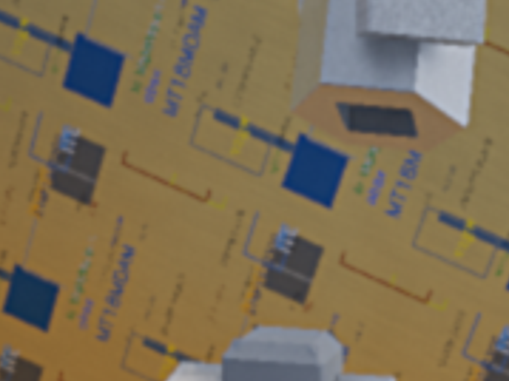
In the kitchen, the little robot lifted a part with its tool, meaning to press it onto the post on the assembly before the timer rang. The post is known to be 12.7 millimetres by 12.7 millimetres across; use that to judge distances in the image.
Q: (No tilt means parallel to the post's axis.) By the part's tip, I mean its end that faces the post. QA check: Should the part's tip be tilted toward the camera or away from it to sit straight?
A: The tip should be tilted 22.3° away from the camera.
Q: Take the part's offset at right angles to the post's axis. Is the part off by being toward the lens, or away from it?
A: Away from the lens, 65 mm.
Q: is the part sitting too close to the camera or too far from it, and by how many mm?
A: too far from the camera, 65 mm
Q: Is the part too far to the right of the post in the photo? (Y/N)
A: Y
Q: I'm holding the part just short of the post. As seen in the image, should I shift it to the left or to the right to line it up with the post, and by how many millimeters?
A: To the left, 13 mm
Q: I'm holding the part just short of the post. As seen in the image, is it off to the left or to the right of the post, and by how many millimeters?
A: To the right, 13 mm
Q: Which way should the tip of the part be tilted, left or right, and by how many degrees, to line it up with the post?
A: Right, 5.1 degrees
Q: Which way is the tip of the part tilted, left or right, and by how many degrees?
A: Left, 5.1 degrees
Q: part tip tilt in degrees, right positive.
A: -5.1
